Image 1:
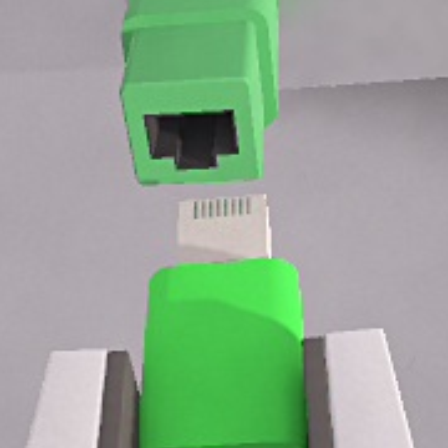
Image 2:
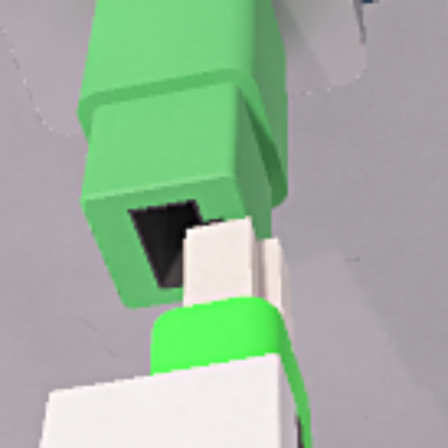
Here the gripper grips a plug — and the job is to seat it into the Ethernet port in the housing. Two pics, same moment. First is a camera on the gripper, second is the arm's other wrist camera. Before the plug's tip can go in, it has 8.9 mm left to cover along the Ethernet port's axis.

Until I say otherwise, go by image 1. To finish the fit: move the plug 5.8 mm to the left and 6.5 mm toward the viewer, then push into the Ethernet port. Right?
No. Tilt the plug's tail end 3 degrees to the left, pivoting on its leading end. Then make that move, and guide it straight in.
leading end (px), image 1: (225, 214)
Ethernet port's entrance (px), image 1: (191, 134)
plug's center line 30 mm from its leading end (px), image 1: (225, 384)
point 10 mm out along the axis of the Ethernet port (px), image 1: (185, 178)
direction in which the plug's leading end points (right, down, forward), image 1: [0.00, -0.49, 0.87]
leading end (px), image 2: (231, 263)
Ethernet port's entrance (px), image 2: (177, 245)
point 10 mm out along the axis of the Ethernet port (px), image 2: (172, 310)
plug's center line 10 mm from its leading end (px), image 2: (232, 330)
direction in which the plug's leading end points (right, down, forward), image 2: [0.00, -0.49, 0.87]
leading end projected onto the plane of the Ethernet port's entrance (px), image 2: (233, 206)
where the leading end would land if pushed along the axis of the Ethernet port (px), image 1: (228, 175)
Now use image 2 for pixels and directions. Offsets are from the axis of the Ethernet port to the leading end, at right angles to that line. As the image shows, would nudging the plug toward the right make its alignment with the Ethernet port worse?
Yes
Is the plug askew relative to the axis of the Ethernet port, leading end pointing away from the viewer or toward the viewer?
away
